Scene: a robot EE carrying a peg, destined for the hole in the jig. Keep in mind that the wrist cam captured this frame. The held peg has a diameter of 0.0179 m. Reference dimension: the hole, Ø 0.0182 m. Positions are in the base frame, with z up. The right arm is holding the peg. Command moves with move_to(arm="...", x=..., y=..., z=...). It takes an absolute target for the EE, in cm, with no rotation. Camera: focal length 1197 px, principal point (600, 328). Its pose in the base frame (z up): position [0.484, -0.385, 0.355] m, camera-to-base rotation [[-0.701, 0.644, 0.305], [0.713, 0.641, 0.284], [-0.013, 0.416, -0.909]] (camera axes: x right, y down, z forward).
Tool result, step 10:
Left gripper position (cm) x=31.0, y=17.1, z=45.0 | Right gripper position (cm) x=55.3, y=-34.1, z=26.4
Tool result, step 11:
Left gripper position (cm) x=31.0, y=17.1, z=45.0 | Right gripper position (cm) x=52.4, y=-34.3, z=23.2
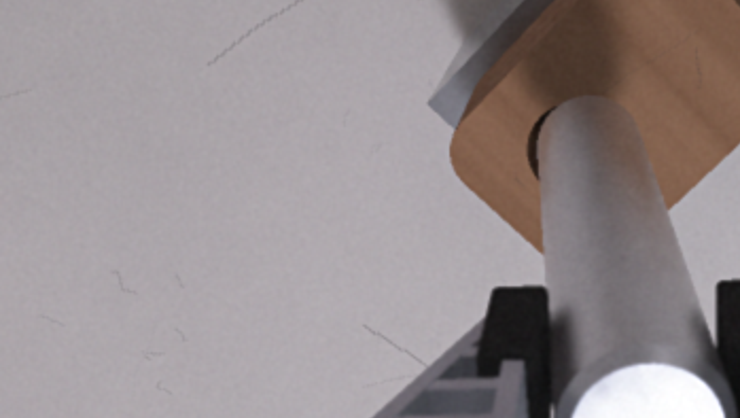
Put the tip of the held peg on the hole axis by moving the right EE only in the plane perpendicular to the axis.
move_to(arm="right", x=52.9, y=-34.1, z=23.2)
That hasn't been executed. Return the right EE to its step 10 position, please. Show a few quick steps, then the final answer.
Now at x=52.4, y=-34.3, z=23.2
Move by x=2.9, y=0.2, z=3.2
x: 52.4 + 2.9 = 55.3
y: -34.3 + 0.2 = -34.1
z: 23.2 + 3.2 = 26.4
Answer: move_to(arm="right", x=55.3, y=-34.1, z=26.4)
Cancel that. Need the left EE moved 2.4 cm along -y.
move_to(arm="left", x=31.0, y=14.7, z=45.0)
